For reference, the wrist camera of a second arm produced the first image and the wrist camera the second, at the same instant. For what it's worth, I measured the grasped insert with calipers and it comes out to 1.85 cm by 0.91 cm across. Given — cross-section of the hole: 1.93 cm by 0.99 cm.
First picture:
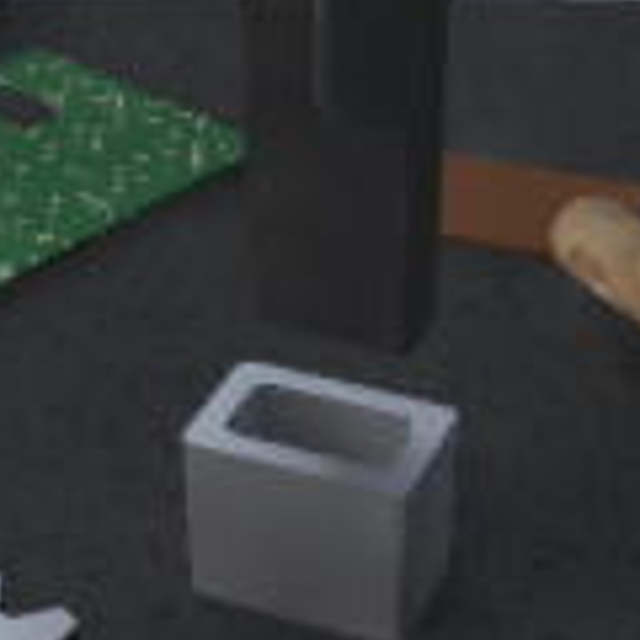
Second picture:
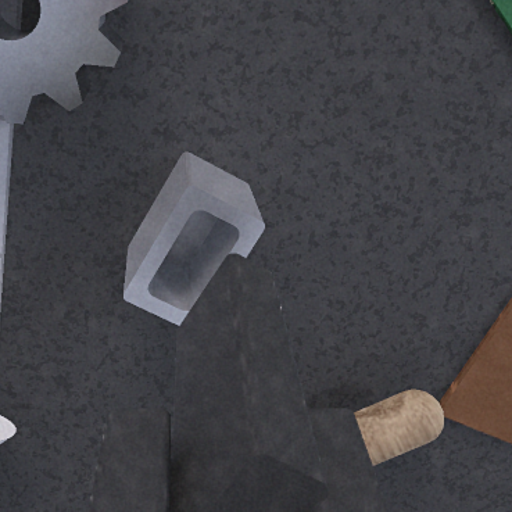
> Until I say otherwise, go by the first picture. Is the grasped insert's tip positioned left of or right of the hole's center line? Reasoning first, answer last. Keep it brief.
Tip at [343, 314], hole at [320, 424]
Gap along the axis ≈ 10.6 mm
Pushed straight in, it lands at [343, 396]
Its miss has a component of 22.8 px right
Scale that way ≈ 9.31 px/mm
Offset = 22.8 / 9.31 = 2.4 mm
=> Right
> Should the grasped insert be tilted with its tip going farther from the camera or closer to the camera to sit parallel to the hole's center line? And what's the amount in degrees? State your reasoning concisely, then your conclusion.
If it were straight, the grasped insert would be seen about 57° from end-on
It's seen about 54° from end-on
Its rear end leans 57 - 54 = 3° closer to the camera, so its tip points farther from the camera
=> Closer, 3°
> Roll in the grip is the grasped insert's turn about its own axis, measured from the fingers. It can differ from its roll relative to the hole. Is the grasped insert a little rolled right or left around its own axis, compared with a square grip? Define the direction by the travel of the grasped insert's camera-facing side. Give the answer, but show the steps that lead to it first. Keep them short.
Across its tip, its midline runs from [263, 294] to [425, 335]
Square in the fingers, that would run from [255, 321] to [430, 308]
So it's rolled about 31° left
=> Left
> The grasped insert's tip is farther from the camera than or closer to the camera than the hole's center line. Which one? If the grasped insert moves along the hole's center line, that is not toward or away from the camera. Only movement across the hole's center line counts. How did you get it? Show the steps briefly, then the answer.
The first picture: tip at [343, 314], hole at [320, 424]
The second picture: tip at [224, 305], hole at [193, 261]
Let g be the gap along the axis, d the offset away from the first picture's camera, and s the offset to the right in the first picture
s ≈ 2.4 mm
In the first picture it looks 11.6 mm out along the axis: 0.8 g + 0.59 d = 11.6
In the second picture it looks 4.4 mm across the axis (right is positive): 0.97 d - 0.23 s = 4.4
Solving: g = 10.7 mm, d = 5.1 mm
=> Farther
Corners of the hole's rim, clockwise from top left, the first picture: [256, 380], [421, 419], [388, 472], [218, 430]
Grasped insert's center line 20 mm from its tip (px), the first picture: [344, 151]
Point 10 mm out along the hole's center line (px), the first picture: [320, 346]
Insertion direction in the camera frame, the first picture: [0.00, 0.79, 0.62]
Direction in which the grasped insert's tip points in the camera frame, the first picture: [0.00, 0.75, 0.66]
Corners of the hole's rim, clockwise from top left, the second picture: [195, 206], [243, 230], [190, 314], [143, 292]
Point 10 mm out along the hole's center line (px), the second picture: [196, 288]
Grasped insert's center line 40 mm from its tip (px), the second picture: [241, 485]
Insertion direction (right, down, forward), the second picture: [-0.05, -0.32, 0.95]
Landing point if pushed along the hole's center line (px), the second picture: [219, 276]
